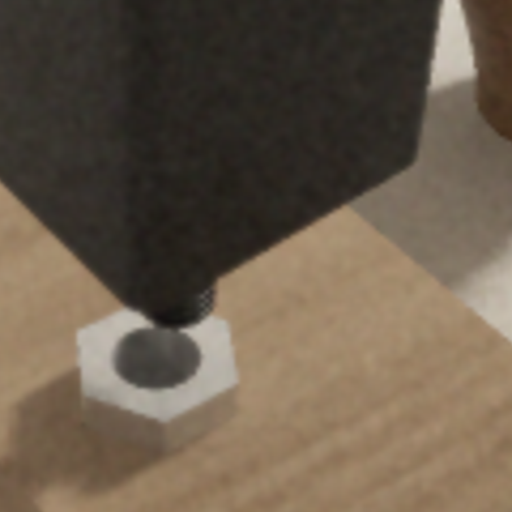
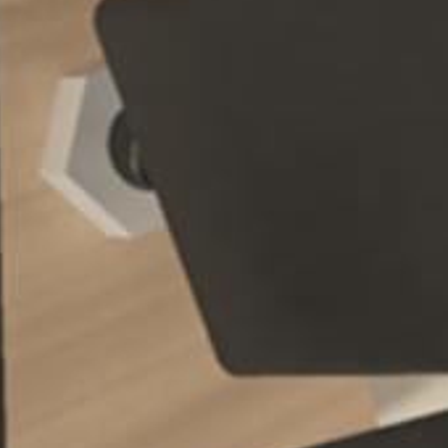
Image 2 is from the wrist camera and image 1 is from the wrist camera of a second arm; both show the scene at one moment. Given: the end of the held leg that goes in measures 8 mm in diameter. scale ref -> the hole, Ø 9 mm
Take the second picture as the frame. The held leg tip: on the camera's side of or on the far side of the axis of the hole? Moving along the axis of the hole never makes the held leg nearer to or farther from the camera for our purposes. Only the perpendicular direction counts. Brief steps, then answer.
The second picture: tip at [168, 152], hole at [153, 143]
The first picture: tip at [175, 300], hole at [156, 357]
Let g be the gap along the axis, d the offset away from the second picture's camera, and s the offset downward in the second picture
s ≈ 0.8 mm
In the second picture it looks 1.2 mm out along the axis: 0.5 g + 0.87 d = 1.2
In the first picture it looks 5.4 mm out along the axis: 0.72 g - 0.19 d + 0.67 s = 5.4
Solving: g = 6.2 mm, d = -2.2 mm
Final answer: camera's side
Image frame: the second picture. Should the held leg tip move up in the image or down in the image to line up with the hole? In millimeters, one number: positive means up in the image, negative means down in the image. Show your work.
Tip at [168, 152], hole at [153, 143]
Gap along the axis ≈ 6.1 mm
Pushed straight in, it lands at [131, 151]
Its miss has a component of 8.8 px down in the image
Scale that way ≈ 10.97 px/mm
Offset = 8.8 / 10.97 = 0.8 mm
Final answer: +0.8
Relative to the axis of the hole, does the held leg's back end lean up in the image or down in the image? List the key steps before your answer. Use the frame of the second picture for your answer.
Tip at [168, 152]
30 mm back along its center line: [388, 120]
If it were straight, that would be at [379, 157]
The difference has a component of 37.3 px up in the image
At about 12.93 px/mm, that's 37.3 / 12.93 = 2.9 mm
Its back end leans asin(2.9 / 30) = 6° that way, so its tip points down in the image
Final answer: up
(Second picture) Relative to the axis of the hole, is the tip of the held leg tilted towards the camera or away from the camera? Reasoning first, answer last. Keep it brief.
Tip at [168, 152]
30 mm back along its center line: [388, 120]
If it were straight, that would be at [379, 157]
The difference has a component of 9.0 px away from the camera
At about 10.61 px/mm, that's 9.0 / 10.61 = 0.8 mm
Its back end leans asin(0.8 / 30) = 2° that way, so its tip points towards the camera
Final answer: towards
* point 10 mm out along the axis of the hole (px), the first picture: [155, 280]
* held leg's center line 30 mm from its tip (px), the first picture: [177, 49]
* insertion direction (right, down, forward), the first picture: [0.02, 0.60, 0.80]
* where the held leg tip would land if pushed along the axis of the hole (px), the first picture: [174, 347]
